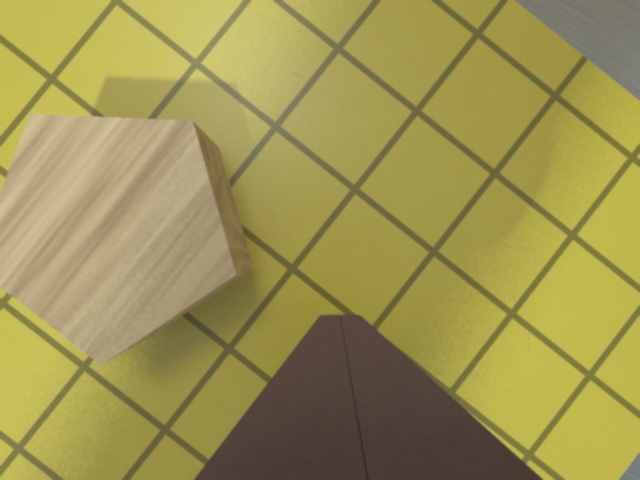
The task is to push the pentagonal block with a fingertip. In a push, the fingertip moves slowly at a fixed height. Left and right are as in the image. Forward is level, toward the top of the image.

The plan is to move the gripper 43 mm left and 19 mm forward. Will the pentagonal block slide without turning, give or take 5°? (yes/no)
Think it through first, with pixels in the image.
The push goes from (339, 319) to (200, 258).
In the image, it goes mostly left.
The center of mass is at (132, 229). Projected to the push's height, it's at (124, 229).
The push's line passes through the center of mass.
Pushing left, through the center of mass, slides it with almost no turn.
Answer: yes
